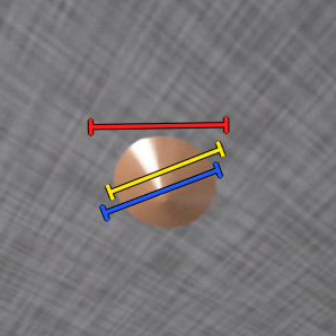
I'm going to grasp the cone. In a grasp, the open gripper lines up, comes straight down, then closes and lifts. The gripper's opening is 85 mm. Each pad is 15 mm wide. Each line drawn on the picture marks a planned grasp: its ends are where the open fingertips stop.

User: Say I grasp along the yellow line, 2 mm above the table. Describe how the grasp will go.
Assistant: It slips out of the fingers as they lift.
